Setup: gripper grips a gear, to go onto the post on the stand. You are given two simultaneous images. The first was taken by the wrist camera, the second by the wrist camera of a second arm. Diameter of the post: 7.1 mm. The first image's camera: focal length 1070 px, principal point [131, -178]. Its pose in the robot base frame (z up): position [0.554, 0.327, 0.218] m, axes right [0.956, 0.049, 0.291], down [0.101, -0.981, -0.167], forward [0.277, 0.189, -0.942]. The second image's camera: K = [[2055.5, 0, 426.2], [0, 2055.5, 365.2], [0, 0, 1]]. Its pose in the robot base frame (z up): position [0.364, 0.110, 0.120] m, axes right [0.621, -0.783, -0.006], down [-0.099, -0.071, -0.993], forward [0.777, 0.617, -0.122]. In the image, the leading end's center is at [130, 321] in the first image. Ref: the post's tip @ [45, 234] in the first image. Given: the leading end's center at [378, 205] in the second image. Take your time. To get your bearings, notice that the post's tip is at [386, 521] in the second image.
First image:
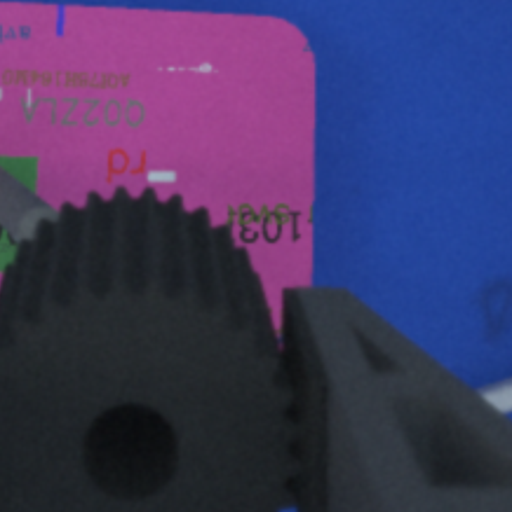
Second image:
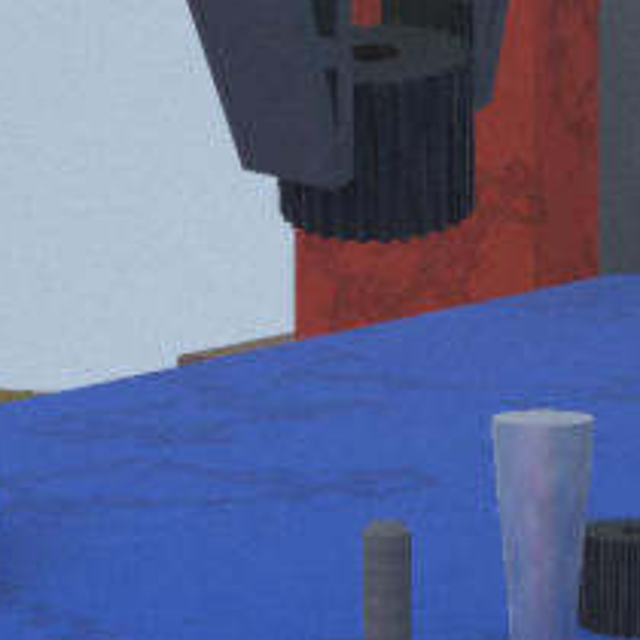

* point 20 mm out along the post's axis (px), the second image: [385, 385]
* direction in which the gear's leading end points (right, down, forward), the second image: [0.03, 0.89, 0.45]
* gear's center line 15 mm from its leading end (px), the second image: [373, 105]
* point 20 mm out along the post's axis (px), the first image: [79, 265]
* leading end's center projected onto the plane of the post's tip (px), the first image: [37, 233]

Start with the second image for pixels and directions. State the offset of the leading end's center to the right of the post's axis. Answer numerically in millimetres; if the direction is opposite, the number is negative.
-1
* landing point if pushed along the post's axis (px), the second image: [380, 522]

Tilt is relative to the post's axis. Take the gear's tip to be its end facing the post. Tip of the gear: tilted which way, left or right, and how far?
2° to the right

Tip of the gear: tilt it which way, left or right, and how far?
2° to the left

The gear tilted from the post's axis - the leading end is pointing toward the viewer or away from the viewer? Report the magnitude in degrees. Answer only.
20 degrees away

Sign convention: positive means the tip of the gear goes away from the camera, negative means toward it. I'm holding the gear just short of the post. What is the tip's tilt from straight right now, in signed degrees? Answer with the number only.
20
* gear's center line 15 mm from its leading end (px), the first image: [130, 401]

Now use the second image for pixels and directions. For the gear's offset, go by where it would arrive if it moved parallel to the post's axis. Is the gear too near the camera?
Yes
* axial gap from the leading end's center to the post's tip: 46 mm
